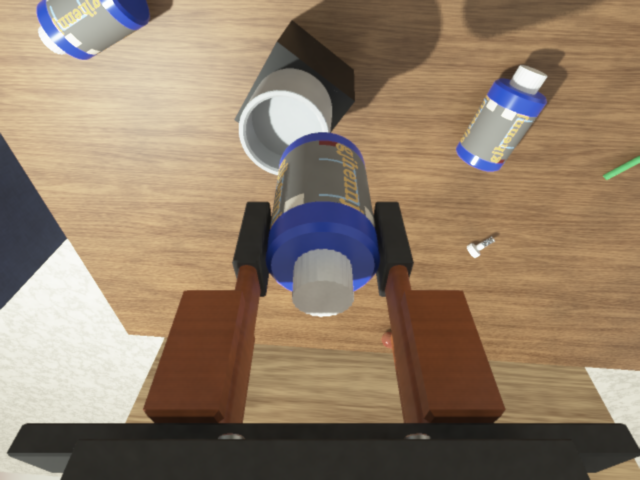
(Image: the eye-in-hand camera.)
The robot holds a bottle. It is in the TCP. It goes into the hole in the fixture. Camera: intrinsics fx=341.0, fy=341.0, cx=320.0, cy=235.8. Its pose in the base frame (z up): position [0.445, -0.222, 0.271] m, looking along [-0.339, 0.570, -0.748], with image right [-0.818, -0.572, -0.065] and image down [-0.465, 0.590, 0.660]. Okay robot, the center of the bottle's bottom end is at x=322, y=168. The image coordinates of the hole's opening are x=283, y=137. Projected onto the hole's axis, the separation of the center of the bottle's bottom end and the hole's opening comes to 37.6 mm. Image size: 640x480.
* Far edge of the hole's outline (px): x=277, y=170
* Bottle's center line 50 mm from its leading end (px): x=322, y=252
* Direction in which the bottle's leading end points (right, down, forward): [0.00, -0.71, 0.71]
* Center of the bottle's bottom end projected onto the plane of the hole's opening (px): x=326, y=131
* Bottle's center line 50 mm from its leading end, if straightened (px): x=312, y=245
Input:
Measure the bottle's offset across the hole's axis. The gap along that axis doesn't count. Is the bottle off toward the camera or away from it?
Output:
toward
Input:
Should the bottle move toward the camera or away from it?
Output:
away
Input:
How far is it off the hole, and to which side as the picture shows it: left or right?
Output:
21 mm to the right
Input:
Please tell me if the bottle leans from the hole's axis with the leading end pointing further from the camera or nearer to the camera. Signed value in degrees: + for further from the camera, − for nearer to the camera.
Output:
-3
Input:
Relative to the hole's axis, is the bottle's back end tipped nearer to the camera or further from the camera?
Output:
Further
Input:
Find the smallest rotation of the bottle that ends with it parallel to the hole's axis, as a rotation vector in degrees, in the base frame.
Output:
[1, 5, 0]
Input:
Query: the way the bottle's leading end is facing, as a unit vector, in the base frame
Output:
[0.09, -0.02, -1.00]
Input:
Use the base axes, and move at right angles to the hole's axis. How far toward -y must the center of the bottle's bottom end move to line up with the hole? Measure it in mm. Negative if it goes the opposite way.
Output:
-16
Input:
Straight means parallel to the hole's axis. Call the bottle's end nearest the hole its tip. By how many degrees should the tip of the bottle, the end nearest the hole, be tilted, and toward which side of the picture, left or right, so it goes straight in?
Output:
5° to the right
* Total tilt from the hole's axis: 5°
